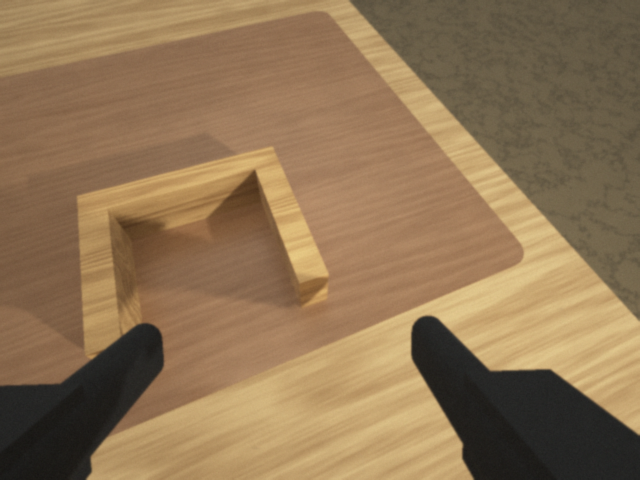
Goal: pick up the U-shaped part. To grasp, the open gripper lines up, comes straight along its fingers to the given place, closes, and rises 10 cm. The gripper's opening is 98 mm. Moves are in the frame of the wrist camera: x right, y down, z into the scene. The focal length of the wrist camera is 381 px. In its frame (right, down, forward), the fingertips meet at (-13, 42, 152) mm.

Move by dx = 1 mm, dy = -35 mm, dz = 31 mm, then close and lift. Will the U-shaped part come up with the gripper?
No

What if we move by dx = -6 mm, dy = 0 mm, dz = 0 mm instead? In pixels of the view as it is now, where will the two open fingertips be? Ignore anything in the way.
(149, 348) and (395, 341)

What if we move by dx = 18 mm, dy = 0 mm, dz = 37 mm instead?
(231, 327) and (428, 321)

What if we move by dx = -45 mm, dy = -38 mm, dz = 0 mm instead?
(49, 251) and (297, 246)

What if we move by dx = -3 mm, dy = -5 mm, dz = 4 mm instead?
(161, 332) and (401, 326)

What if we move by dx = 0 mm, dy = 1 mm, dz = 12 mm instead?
(176, 344) and (403, 337)
